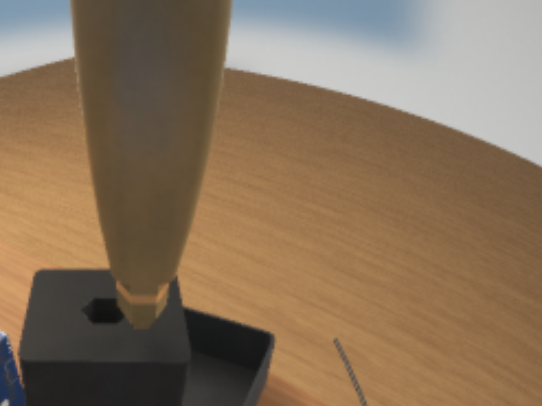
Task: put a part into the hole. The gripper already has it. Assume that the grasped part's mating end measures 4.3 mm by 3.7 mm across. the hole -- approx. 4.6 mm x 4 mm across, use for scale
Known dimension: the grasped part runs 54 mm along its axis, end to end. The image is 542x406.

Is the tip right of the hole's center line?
Yes
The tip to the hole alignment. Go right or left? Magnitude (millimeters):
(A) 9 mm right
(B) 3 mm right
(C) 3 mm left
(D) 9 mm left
C
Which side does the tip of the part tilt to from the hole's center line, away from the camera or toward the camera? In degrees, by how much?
Away, 6.9°
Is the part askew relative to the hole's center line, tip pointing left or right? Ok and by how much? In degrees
Right, 1.4°
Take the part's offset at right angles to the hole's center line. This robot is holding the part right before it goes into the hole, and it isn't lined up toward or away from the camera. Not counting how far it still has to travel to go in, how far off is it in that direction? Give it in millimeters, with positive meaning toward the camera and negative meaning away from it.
+3 mm
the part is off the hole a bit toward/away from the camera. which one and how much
toward, 3 mm
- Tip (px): x=141, y=321
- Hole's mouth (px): x=105, y=309
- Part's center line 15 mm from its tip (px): x=147, y=170
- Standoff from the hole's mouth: 1 mm
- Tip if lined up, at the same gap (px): x=105, y=297
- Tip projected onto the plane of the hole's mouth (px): x=140, y=333
